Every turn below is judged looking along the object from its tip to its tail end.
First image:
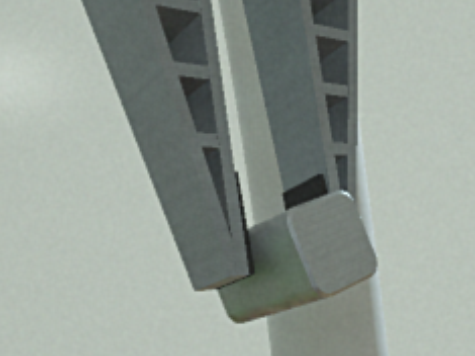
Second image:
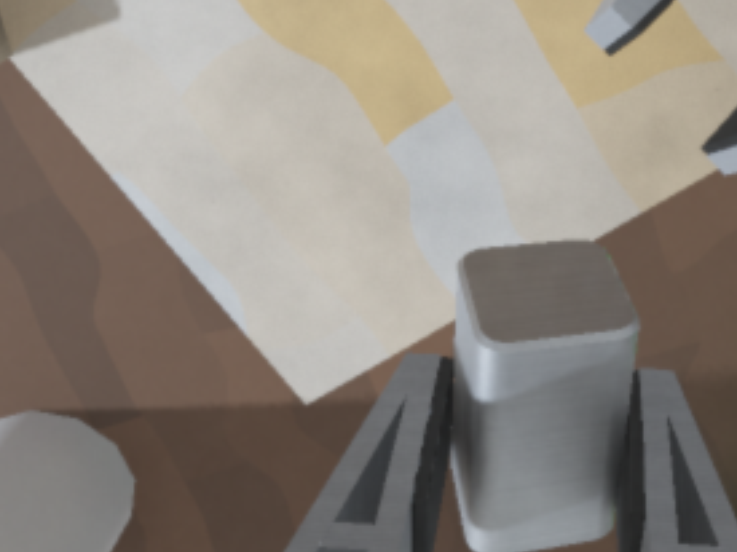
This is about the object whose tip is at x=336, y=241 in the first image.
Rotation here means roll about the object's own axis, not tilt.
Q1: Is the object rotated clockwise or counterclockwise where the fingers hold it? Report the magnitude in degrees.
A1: 15.8° counterclockwise
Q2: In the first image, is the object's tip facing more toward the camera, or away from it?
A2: toward
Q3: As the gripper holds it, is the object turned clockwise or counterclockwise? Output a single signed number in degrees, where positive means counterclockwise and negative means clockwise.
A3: 15.8
